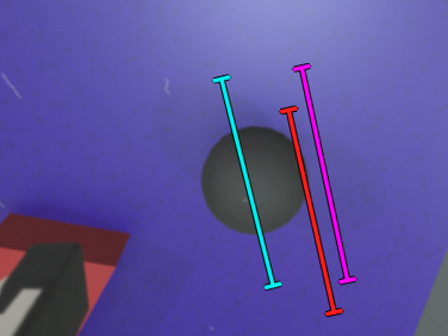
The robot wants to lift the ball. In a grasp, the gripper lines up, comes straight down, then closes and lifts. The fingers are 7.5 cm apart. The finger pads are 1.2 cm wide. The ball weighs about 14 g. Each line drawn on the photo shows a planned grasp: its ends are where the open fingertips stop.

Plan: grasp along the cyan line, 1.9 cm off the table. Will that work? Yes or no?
Yes
